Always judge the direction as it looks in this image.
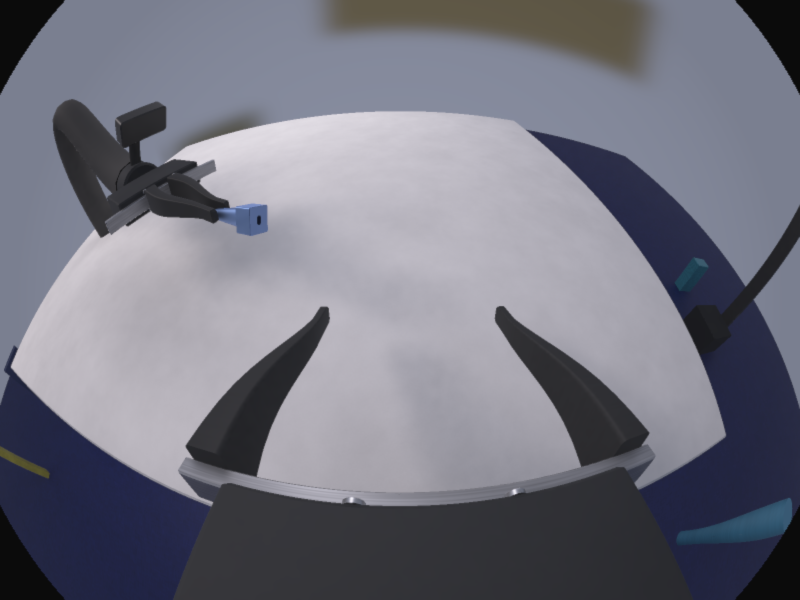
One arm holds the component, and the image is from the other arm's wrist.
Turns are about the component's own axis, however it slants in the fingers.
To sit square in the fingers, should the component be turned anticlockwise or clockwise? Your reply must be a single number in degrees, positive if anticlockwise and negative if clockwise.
+17.9
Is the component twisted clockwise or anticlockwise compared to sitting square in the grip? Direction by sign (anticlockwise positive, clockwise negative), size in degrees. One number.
-17.9
